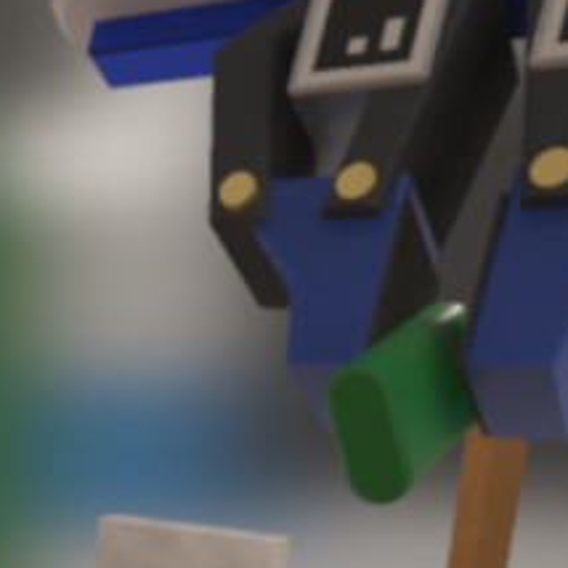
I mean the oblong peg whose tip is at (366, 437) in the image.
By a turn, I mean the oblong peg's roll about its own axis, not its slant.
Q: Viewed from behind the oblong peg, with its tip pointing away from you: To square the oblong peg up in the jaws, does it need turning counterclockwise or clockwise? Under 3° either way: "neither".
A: Counterclockwise
